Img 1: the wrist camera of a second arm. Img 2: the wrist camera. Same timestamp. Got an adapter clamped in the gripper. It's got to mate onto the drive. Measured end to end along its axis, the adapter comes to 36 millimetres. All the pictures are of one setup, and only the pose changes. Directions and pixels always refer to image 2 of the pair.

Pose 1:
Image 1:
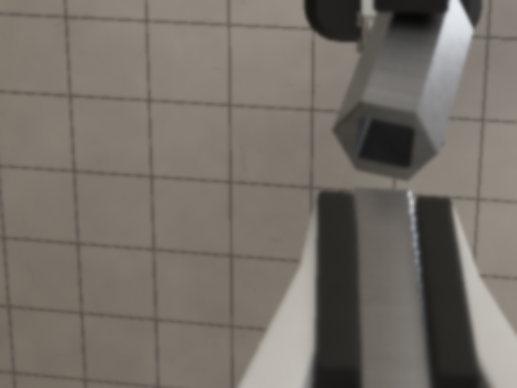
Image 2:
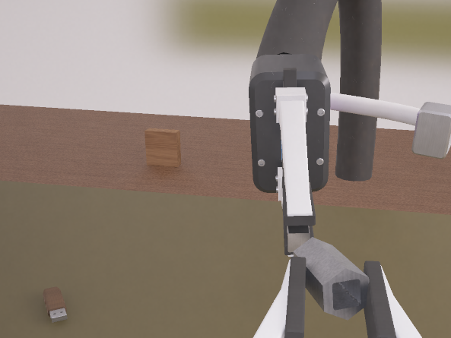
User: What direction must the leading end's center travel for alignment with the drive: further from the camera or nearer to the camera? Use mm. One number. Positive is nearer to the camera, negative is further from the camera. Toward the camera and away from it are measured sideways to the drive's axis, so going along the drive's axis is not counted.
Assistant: -0.5
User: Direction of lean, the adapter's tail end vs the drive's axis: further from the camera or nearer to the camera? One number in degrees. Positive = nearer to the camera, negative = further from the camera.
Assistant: 12
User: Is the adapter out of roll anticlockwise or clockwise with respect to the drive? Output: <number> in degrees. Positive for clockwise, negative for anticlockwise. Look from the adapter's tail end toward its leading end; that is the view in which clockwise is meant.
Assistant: -1
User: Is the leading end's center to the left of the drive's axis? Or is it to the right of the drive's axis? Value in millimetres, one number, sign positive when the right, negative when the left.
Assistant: 5.2
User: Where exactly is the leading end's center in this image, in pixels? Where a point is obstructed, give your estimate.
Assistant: [313, 259]
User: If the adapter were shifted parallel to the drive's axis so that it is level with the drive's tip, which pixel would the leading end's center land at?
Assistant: [310, 240]
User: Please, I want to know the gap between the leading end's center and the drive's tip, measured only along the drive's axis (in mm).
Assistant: 14.3 mm

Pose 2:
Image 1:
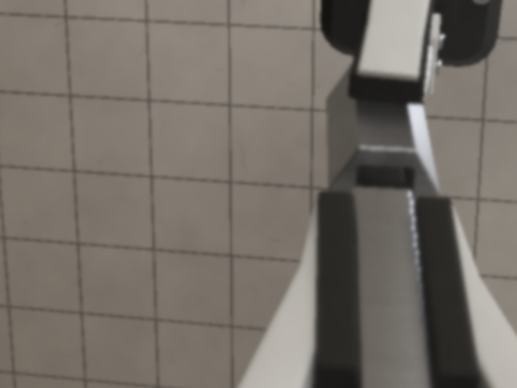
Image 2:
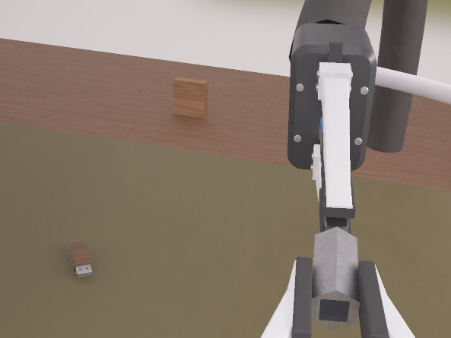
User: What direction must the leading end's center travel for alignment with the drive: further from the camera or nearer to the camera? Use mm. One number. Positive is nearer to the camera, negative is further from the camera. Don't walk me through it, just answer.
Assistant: -1.2
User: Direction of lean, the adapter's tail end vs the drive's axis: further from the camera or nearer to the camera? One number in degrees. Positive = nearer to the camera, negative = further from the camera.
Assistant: 0
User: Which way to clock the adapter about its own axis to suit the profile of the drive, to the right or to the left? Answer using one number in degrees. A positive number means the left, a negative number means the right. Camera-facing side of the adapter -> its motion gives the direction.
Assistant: 0
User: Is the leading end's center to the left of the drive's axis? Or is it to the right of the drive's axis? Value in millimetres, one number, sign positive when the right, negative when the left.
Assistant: -0.7
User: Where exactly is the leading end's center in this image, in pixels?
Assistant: [334, 245]
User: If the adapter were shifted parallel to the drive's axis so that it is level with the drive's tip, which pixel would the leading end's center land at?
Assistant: [334, 233]
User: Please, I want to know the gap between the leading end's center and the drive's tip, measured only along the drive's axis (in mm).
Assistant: 8.1 mm

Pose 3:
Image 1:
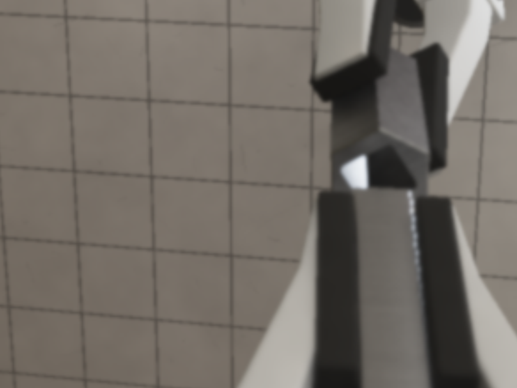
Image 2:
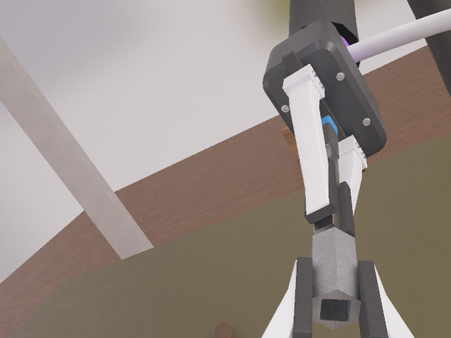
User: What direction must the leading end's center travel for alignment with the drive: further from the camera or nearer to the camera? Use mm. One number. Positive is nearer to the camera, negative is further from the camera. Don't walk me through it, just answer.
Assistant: -0.9
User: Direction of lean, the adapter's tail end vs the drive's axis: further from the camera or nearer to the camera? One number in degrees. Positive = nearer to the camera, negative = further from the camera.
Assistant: 0
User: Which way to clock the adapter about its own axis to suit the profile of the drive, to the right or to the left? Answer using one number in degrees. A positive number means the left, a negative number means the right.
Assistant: 34
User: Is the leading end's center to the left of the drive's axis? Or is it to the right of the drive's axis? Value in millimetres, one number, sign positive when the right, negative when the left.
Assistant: 1.4
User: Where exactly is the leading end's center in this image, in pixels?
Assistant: [332, 245]
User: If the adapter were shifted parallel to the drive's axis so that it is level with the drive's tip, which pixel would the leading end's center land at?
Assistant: [332, 233]
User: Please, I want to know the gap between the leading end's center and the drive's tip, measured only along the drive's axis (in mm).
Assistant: 8.5 mm

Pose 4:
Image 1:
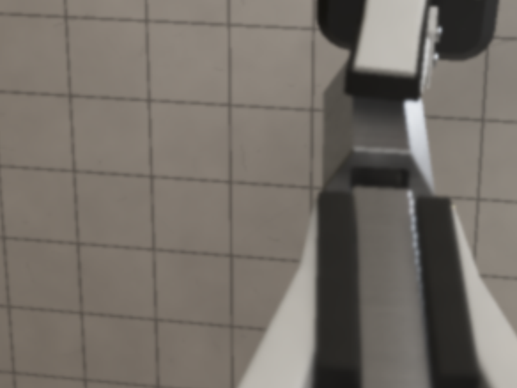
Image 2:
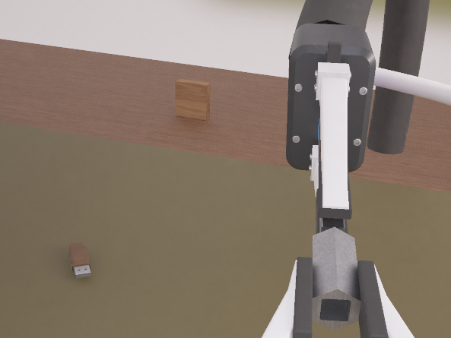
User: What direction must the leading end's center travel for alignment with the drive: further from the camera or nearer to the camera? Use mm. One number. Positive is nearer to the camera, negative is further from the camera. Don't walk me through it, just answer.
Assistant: 0.0
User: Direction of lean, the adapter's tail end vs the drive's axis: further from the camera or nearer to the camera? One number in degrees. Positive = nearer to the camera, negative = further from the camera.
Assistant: 0
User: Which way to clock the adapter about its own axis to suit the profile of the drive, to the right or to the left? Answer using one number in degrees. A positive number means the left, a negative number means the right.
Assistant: 0
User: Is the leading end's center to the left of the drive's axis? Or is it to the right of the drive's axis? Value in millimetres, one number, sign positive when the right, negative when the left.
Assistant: 0.0
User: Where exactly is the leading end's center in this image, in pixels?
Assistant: [332, 245]
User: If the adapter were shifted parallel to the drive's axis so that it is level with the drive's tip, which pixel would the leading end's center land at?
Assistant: [332, 236]
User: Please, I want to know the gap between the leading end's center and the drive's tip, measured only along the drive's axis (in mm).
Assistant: 6.3 mm

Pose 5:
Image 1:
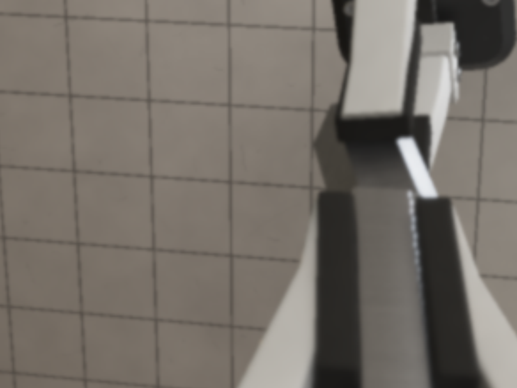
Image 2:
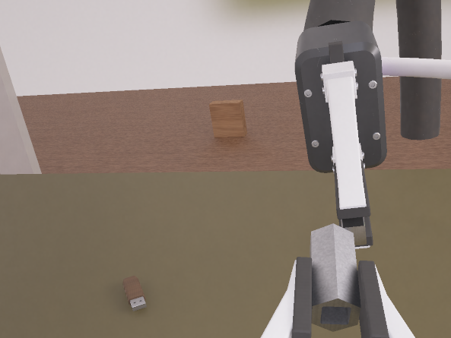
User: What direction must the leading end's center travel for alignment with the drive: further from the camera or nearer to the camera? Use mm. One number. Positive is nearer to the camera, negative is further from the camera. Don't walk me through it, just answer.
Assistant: -3.6
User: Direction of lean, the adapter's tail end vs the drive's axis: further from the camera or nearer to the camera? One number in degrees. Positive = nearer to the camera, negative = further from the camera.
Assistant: -9
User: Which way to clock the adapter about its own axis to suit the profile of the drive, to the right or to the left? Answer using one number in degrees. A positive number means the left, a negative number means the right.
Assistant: 11
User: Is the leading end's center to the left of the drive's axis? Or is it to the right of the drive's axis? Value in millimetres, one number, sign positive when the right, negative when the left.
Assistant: -9.3
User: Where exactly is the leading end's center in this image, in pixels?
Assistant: [331, 240]
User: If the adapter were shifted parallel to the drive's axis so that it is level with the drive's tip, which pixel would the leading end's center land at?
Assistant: [330, 230]
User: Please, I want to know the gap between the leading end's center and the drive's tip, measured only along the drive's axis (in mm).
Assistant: 6.6 mm

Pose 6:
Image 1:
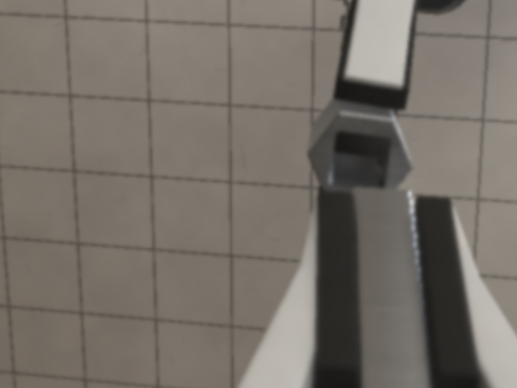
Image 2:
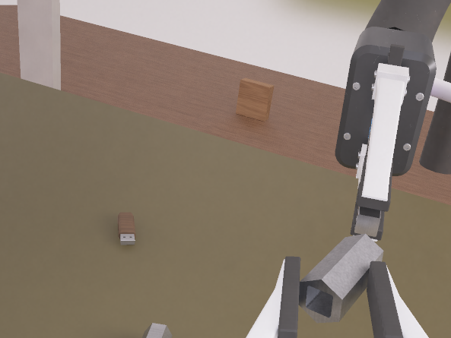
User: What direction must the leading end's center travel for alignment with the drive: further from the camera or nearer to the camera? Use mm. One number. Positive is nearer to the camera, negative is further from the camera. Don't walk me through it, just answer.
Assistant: 2.8
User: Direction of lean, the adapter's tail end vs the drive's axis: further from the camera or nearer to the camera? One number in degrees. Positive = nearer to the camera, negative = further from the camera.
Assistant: 3
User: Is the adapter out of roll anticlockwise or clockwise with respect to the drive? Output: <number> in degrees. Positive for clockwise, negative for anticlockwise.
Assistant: -4
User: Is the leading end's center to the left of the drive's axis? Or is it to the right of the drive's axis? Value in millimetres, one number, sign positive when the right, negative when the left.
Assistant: -0.3
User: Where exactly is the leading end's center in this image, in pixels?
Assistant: [362, 253]
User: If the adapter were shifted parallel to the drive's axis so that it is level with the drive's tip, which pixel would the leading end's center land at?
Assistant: [365, 231]
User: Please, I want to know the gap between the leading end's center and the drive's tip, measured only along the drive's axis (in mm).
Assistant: 16.4 mm
